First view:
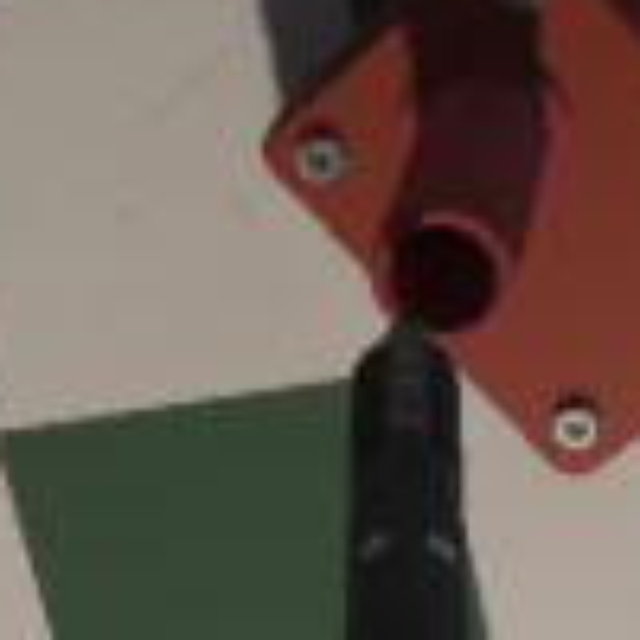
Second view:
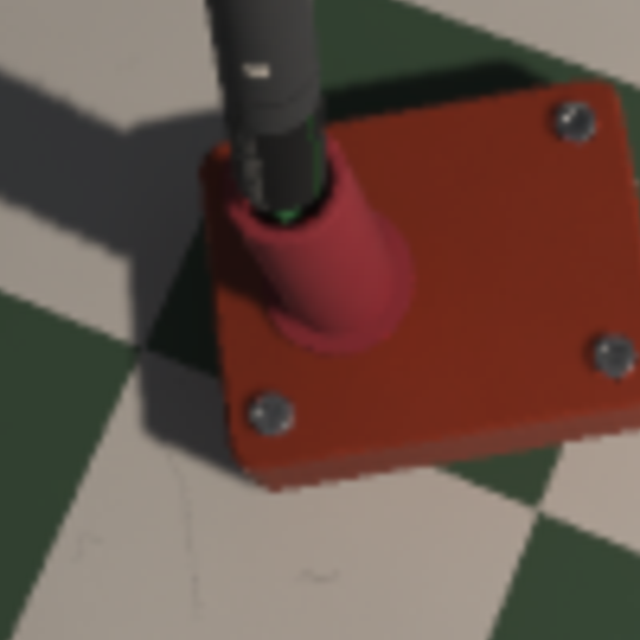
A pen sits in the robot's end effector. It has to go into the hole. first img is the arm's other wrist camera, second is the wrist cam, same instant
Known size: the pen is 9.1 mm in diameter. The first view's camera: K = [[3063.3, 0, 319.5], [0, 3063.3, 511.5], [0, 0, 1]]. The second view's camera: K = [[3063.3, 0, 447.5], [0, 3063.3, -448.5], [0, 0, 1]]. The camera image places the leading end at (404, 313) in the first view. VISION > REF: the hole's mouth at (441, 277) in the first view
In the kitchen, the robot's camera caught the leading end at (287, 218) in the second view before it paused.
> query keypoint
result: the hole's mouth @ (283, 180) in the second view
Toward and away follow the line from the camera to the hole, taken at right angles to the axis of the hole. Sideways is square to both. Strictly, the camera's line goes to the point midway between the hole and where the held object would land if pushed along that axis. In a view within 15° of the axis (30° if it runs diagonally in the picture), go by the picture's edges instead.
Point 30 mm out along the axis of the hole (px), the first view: (400, 411)
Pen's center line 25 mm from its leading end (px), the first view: (405, 441)
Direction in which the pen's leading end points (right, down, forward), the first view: [0.02, -0.47, 0.88]
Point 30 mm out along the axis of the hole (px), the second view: (232, 88)
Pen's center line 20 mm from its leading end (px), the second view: (278, 146)
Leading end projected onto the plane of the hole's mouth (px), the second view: (289, 222)
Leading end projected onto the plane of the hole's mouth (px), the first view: (406, 308)

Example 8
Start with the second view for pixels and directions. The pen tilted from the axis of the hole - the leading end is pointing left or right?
Left

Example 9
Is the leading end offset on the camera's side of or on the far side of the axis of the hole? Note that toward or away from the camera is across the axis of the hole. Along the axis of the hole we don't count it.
Camera's side

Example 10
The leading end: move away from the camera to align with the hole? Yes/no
Yes
